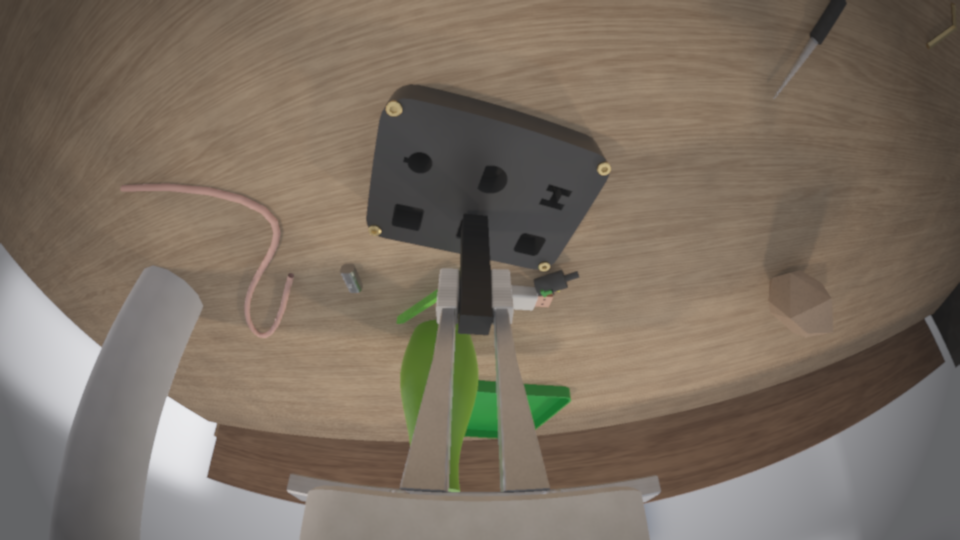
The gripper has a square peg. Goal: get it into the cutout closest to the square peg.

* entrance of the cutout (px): (470, 231)
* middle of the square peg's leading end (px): (474, 224)
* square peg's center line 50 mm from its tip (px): (474, 302)
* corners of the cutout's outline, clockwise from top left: (461, 219), (485, 225), (478, 242), (455, 237)
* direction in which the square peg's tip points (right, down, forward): [-0.01, -0.72, 0.69]
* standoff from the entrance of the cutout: 3.1 mm
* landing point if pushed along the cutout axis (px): (474, 220)

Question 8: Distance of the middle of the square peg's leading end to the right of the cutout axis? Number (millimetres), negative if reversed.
1.9

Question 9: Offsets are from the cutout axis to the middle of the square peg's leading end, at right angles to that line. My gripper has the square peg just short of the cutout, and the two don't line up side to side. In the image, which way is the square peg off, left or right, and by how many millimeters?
Right, 1.9 mm

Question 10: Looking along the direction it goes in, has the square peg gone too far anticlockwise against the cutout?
Yes

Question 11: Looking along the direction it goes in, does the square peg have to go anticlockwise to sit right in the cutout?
No

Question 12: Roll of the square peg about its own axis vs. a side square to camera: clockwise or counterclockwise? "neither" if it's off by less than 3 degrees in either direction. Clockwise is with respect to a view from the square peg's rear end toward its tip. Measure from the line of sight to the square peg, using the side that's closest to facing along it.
clockwise

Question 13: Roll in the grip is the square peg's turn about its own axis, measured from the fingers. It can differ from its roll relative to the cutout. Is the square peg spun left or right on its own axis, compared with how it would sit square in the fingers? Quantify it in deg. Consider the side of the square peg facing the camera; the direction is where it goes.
right, 6 degrees

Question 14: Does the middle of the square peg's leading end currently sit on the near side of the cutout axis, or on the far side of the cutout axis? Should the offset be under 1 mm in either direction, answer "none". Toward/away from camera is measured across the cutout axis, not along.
near side

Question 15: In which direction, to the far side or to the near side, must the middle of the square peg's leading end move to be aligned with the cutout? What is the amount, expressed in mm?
far side, 7.4 mm

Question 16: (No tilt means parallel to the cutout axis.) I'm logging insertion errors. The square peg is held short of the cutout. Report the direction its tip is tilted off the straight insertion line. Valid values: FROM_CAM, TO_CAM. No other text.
FROM_CAM

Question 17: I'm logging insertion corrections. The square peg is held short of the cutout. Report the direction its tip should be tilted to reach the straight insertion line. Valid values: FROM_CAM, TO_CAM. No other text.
TO_CAM
